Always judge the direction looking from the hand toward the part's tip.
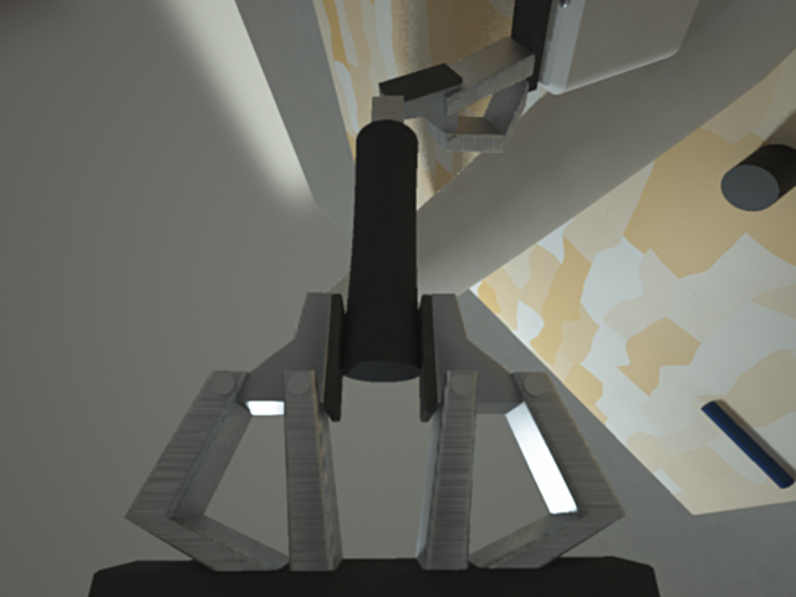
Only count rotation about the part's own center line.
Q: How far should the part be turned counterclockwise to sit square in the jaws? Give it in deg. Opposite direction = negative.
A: -4.8
